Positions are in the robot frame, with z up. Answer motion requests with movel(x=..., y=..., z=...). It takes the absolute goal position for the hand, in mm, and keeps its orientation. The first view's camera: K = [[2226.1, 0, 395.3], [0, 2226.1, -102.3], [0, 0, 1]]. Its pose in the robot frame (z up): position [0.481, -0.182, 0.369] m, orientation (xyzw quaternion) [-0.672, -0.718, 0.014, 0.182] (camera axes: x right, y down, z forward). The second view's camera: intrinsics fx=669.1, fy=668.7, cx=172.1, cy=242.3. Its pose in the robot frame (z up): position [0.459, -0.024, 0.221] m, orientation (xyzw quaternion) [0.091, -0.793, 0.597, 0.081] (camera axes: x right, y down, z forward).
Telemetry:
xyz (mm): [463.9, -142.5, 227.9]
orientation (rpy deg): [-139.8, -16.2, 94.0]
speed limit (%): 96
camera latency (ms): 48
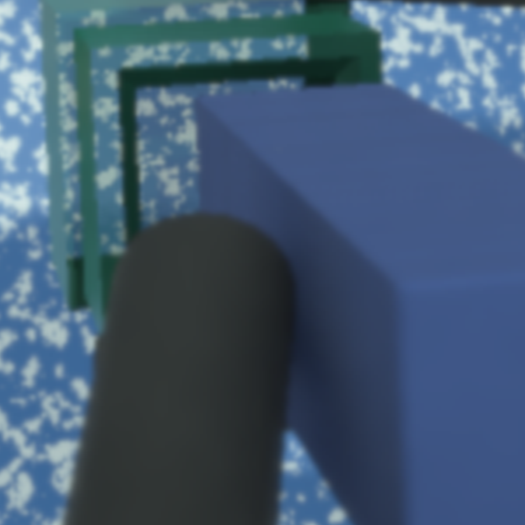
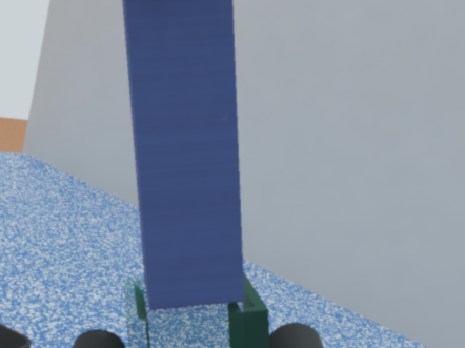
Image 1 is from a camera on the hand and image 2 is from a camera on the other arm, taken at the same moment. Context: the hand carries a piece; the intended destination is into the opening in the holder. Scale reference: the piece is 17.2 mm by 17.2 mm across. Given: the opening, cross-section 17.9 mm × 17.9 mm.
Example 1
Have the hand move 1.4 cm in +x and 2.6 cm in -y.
movel(x=477.9, y=-168.5, z=227.9)
